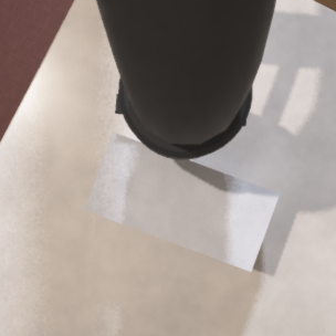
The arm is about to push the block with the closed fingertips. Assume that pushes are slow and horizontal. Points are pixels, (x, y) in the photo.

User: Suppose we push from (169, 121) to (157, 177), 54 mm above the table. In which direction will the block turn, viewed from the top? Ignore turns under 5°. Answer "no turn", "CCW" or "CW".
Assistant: CCW

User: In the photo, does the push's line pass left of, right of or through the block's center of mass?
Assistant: Left of it

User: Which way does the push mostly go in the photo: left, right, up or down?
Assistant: down
